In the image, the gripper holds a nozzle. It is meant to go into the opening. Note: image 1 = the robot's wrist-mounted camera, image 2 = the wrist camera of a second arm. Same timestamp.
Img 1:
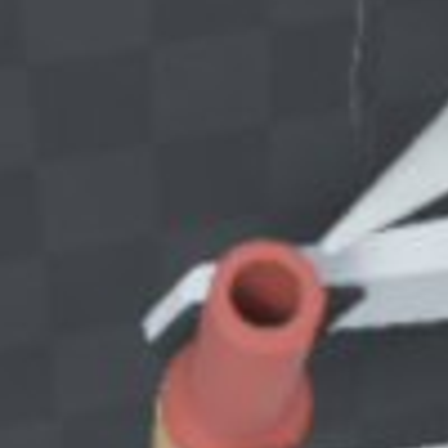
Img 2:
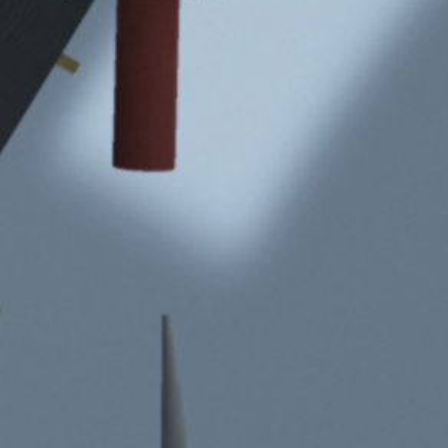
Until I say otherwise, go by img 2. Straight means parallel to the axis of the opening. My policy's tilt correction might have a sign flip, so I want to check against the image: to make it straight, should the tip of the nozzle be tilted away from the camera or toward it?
The tip should be tilted toward the camera.
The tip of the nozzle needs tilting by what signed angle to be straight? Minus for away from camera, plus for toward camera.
+17°
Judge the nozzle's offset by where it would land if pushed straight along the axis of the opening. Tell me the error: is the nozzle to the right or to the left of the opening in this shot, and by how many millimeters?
To the right, 4.3 millimeters
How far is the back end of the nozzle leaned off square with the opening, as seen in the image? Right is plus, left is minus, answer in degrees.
5°
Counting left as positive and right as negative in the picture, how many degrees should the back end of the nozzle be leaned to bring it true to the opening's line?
5°
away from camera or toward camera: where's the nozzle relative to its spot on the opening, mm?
toward camera, 1.5 mm
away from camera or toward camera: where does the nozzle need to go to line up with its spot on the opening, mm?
away from camera, 1.5 mm
